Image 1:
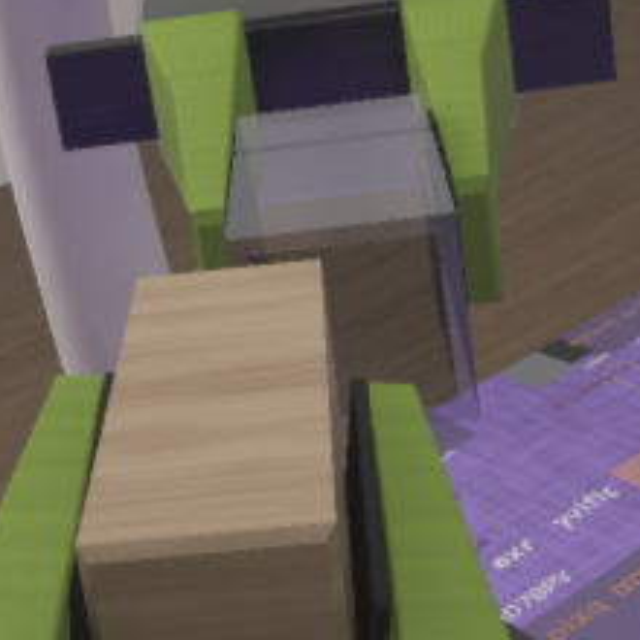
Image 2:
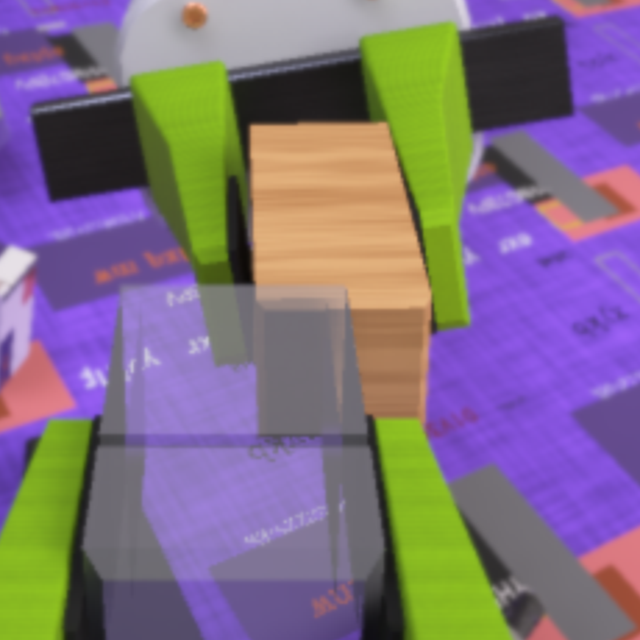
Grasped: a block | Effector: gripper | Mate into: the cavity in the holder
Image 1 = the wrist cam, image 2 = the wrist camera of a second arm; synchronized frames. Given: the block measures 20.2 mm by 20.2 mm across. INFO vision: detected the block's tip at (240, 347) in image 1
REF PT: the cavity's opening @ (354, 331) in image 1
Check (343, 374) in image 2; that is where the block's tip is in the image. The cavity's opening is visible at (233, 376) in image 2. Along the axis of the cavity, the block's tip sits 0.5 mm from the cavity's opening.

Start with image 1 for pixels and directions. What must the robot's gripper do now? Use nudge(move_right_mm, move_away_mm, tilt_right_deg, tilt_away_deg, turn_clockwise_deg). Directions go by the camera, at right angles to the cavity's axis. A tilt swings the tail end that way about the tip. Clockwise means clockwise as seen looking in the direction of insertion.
nudge(12.7, -1.7, 0, 0, -1)

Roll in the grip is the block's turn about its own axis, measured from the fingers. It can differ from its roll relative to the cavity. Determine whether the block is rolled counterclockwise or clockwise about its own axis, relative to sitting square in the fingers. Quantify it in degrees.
8.8° counterclockwise
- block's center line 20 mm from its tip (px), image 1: (234, 456)
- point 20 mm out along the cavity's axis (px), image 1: (364, 438)
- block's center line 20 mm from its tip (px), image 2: (330, 276)
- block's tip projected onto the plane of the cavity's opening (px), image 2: (343, 377)
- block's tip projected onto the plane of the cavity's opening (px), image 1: (241, 344)

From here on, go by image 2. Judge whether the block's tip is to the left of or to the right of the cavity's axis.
right

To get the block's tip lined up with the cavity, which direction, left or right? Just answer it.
left
